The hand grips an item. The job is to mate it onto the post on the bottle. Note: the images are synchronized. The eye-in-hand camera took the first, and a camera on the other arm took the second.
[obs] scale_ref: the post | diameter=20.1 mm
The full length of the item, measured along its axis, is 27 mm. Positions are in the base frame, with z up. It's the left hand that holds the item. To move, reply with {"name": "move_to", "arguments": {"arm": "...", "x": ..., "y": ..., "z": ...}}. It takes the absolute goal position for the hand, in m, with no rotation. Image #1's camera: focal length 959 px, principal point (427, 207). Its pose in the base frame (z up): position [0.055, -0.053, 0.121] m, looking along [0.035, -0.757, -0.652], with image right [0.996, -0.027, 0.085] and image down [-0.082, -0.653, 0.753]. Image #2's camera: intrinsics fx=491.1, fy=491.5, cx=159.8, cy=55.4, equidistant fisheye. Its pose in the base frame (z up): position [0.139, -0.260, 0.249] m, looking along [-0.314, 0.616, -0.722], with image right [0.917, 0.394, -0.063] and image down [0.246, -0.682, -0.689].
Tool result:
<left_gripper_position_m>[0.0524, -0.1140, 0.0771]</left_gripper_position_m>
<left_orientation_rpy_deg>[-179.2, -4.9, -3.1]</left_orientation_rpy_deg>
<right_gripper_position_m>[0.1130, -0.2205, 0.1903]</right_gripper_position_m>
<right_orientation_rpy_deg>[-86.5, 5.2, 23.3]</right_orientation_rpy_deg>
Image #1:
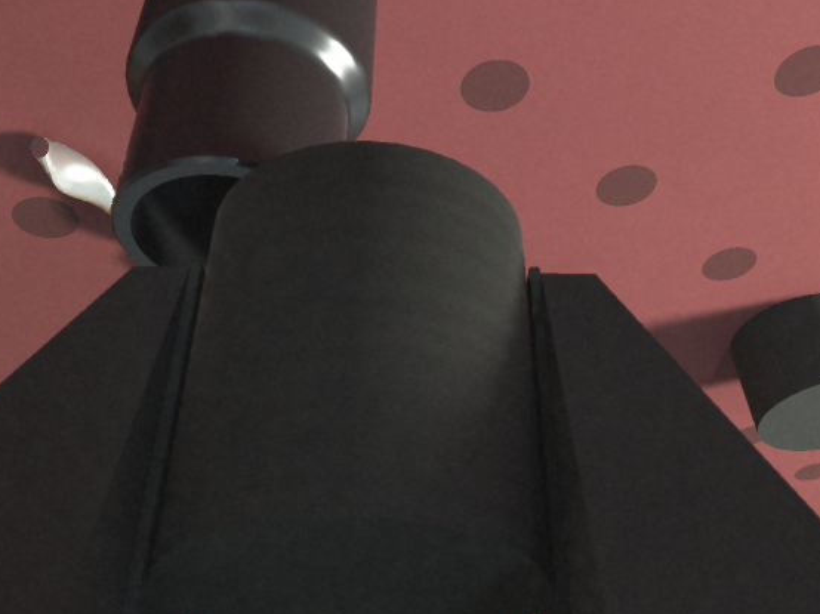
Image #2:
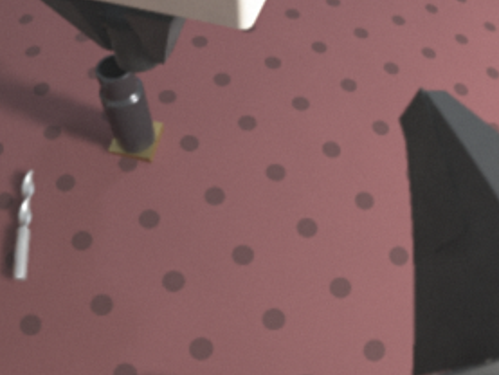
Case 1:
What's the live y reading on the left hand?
-0.1140

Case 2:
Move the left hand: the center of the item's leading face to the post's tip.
{"name": "move_to", "arguments": {"arm": "left", "x": 0.0394, "y": -0.1200, "z": 0.0700}}
